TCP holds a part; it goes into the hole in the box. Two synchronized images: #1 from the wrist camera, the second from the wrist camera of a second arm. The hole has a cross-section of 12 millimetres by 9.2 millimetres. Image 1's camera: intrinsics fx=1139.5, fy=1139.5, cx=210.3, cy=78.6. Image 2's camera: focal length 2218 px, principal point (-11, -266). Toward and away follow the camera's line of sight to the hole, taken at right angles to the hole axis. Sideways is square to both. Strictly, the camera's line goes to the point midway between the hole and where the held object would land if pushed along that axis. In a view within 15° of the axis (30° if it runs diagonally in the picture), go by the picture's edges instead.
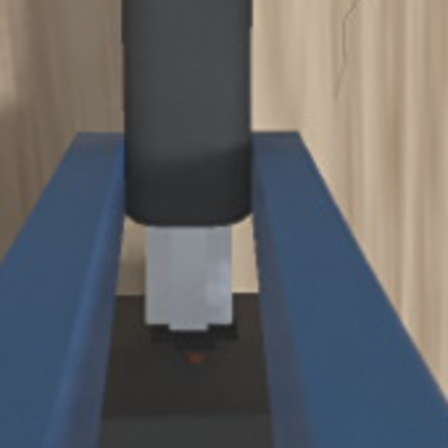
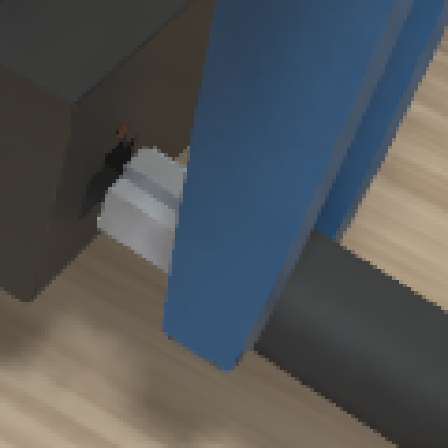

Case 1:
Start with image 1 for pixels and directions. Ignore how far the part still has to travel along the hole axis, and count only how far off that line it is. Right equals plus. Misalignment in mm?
-0.7 mm

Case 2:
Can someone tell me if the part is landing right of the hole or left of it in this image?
It's landing left of it.

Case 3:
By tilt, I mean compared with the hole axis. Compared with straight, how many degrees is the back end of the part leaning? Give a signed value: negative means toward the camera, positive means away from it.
+3°

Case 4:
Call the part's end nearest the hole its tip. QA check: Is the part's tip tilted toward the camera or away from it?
The tip is tilted 3° toward the camera.

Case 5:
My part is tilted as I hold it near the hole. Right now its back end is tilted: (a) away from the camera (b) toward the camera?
a
